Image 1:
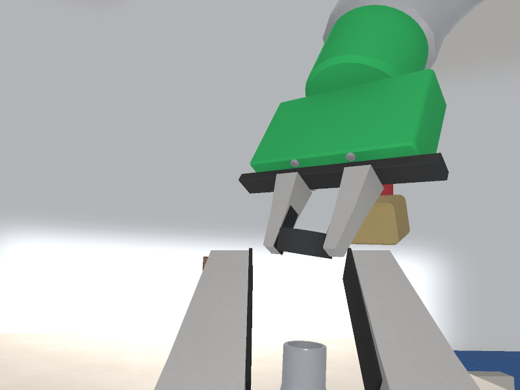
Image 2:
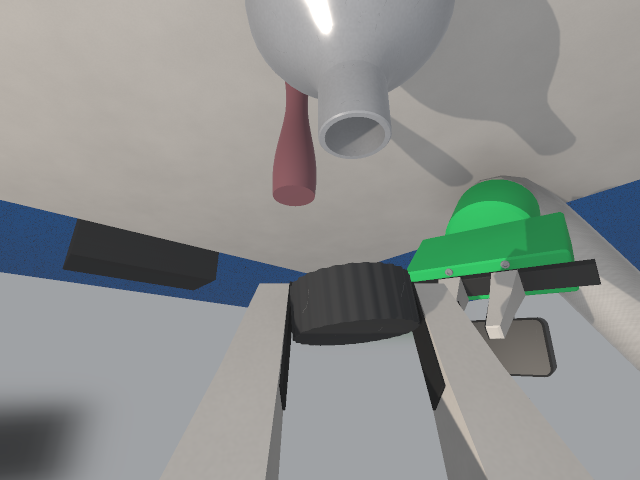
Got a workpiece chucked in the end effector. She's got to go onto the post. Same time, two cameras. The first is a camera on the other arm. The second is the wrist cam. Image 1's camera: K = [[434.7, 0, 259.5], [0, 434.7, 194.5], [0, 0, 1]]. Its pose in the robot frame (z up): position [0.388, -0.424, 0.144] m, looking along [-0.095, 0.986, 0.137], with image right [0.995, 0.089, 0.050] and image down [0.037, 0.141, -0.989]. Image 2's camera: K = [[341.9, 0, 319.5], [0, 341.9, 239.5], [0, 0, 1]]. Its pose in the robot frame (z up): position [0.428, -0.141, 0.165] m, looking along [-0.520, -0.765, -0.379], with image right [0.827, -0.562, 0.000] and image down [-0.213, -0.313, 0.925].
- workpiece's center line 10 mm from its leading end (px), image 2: (355, 328)
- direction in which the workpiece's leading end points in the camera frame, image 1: [-0.16, 0.98, -0.13]
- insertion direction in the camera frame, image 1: [-0.05, 0.99, -0.14]
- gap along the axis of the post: 42.0 mm
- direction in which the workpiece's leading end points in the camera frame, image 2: [-0.09, -0.90, 0.43]
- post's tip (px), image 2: (354, 138)
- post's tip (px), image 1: (304, 344)
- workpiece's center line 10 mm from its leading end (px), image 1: (306, 234)
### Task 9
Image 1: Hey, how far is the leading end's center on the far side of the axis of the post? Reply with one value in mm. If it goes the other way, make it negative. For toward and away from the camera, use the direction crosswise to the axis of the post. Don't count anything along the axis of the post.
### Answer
2.3
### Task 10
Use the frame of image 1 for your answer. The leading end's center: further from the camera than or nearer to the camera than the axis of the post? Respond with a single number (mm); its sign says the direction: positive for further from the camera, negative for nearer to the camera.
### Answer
2.3
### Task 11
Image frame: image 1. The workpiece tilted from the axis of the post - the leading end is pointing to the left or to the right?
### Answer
left
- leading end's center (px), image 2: (349, 284)
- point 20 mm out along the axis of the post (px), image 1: (306, 301)
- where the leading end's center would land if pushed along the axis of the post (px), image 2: (344, 136)
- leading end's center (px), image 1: (304, 254)
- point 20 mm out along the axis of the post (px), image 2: (357, 201)
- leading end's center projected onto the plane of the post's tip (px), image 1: (300, 343)
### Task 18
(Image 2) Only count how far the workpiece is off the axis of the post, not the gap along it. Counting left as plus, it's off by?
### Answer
2.8 mm
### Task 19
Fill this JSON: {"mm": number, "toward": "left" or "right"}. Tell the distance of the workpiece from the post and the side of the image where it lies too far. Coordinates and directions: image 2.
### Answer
{"mm": 2.8, "toward": "left"}
